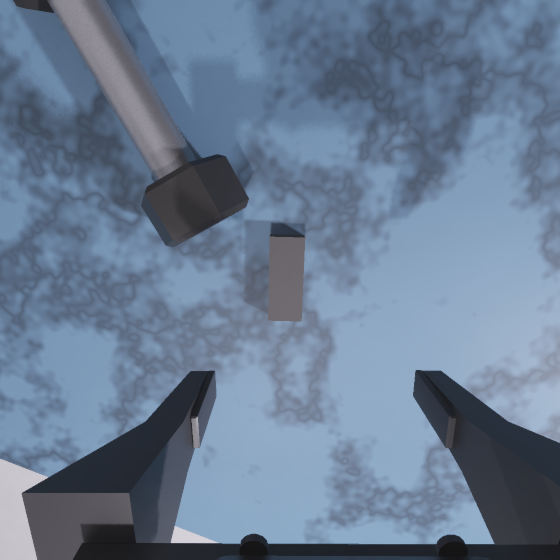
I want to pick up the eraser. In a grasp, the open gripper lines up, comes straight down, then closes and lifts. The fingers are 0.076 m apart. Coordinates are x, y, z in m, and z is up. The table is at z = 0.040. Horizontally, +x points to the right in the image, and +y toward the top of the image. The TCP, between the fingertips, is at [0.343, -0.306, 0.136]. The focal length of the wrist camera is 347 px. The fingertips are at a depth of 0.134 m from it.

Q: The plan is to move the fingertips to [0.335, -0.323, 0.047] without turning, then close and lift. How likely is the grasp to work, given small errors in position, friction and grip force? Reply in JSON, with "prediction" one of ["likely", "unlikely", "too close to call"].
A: {"prediction": "unlikely"}
